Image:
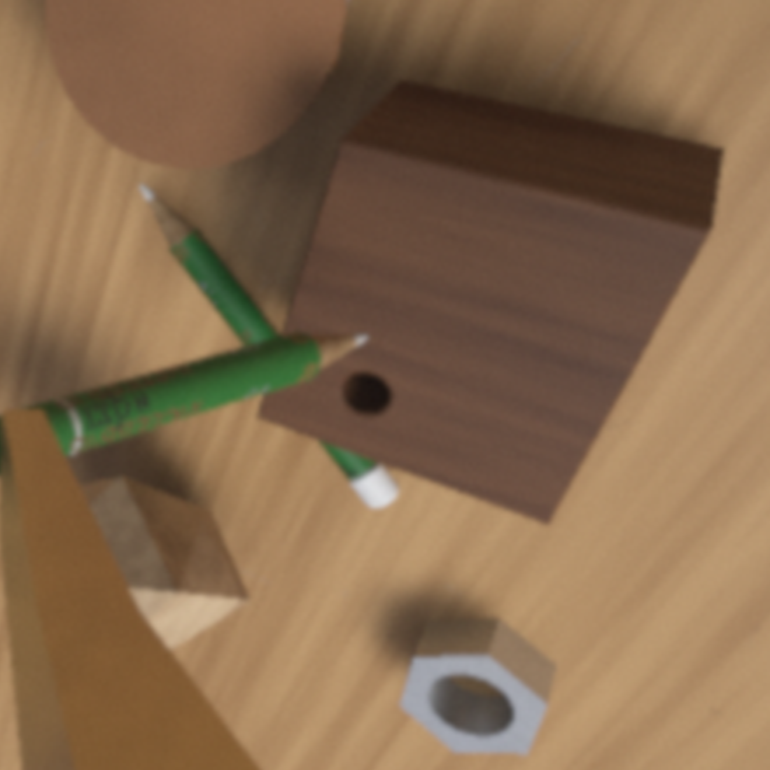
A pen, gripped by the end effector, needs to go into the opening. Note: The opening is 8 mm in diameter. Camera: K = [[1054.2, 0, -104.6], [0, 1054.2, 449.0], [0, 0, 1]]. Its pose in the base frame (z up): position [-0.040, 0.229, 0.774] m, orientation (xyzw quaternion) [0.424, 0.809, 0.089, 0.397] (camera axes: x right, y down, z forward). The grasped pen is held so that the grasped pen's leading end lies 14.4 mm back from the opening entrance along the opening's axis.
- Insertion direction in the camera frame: [0.57, -0.48, 0.67]

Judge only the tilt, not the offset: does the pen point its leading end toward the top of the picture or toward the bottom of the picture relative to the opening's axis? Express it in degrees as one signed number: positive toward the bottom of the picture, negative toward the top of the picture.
+3

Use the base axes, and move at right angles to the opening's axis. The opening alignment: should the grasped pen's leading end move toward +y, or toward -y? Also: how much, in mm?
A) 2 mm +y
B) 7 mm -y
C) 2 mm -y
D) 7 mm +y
D

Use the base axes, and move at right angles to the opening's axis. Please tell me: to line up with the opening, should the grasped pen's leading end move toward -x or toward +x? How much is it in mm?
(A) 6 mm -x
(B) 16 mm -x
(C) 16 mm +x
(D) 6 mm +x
C

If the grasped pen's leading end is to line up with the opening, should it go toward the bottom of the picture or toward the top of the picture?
Down
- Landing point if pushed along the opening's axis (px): (390, 300)

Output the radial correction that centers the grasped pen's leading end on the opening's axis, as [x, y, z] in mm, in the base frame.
[16.2, 7.5, 0.0]
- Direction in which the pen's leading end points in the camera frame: [0.86, -0.24, 0.44]

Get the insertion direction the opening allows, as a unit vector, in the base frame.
[0.00, 0.00, -1.00]
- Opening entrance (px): (364, 394)
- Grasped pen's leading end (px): (365, 336)
